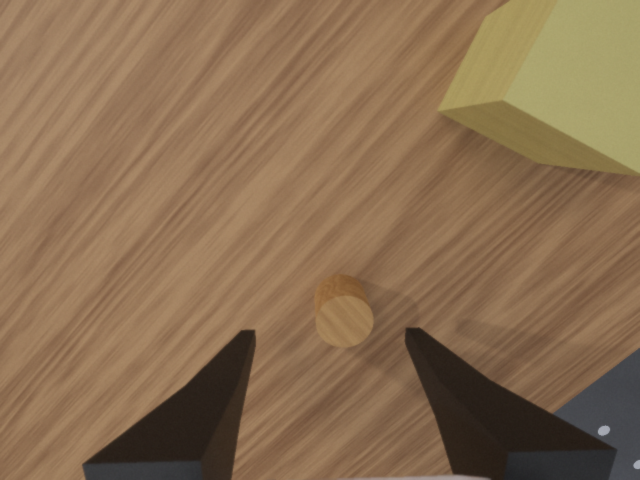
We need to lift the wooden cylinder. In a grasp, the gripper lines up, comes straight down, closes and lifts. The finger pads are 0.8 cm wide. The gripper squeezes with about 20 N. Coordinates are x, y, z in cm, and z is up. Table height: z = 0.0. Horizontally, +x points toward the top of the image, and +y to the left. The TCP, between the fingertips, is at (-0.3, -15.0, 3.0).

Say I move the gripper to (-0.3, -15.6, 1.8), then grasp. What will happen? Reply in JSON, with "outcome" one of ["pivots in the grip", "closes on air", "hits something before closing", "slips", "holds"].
{"outcome": "holds"}

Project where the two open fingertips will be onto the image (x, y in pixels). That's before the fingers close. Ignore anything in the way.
(273, 322) and (412, 320)

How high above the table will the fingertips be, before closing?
1.8 cm
